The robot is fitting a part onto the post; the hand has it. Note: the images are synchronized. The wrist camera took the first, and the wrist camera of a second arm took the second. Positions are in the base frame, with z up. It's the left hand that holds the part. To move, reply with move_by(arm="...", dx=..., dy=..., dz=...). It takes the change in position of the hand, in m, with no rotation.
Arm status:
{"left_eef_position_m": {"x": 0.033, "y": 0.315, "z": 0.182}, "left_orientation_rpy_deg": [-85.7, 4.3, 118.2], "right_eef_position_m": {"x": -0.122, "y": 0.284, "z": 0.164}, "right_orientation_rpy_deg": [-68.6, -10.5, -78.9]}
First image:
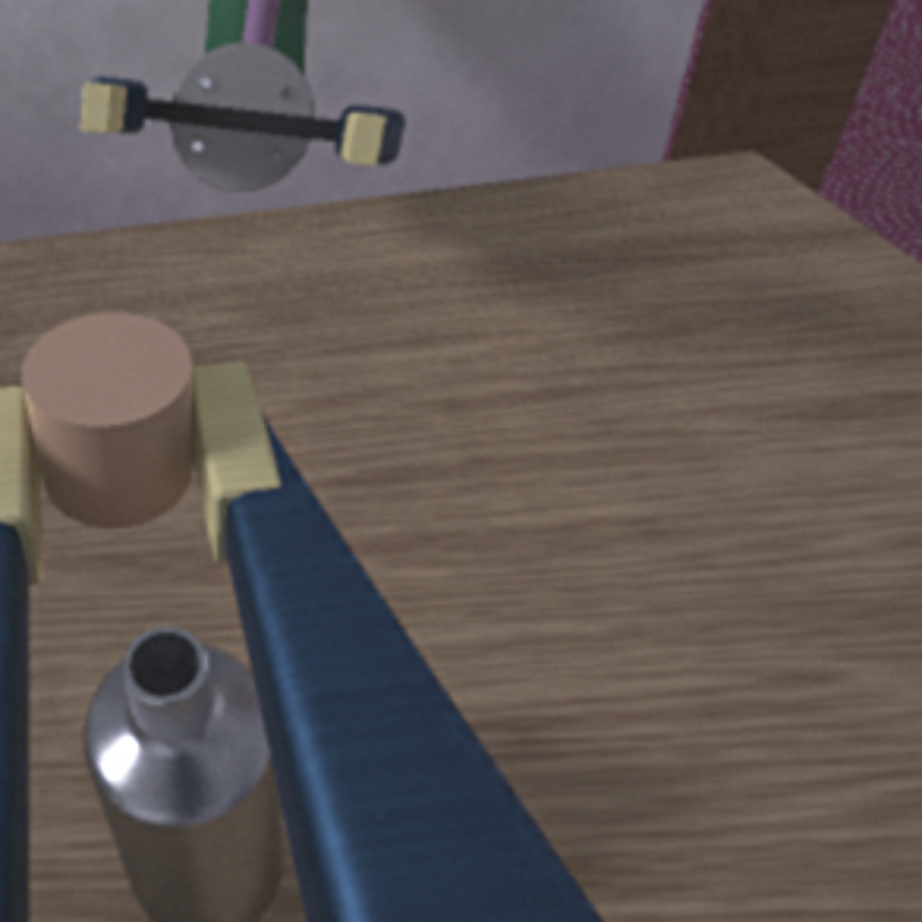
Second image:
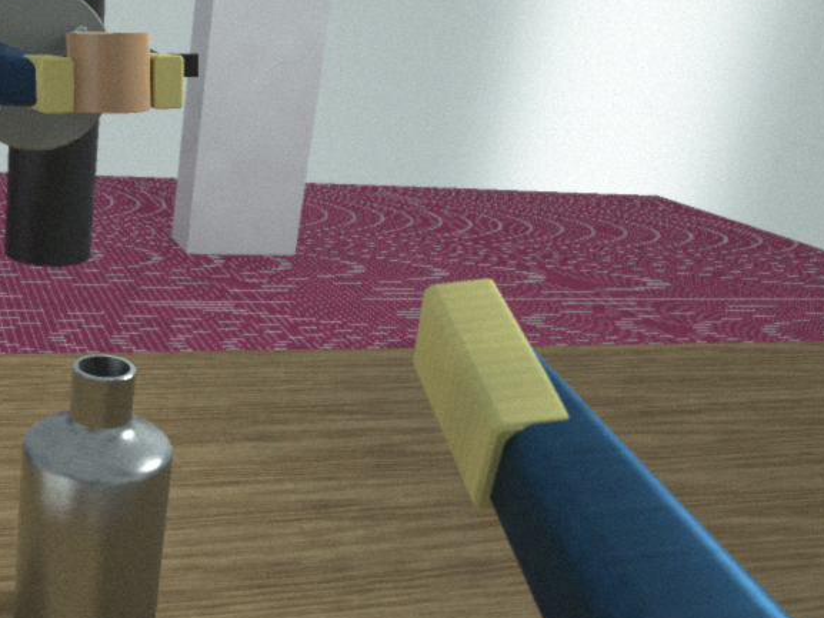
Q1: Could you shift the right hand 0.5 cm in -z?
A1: move_by(arm="right", dx=0.000, dy=0.000, dz=-0.005)
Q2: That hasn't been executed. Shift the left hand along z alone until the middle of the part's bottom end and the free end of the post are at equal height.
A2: move_by(arm="left", dx=0.000, dy=0.000, dz=-0.076)
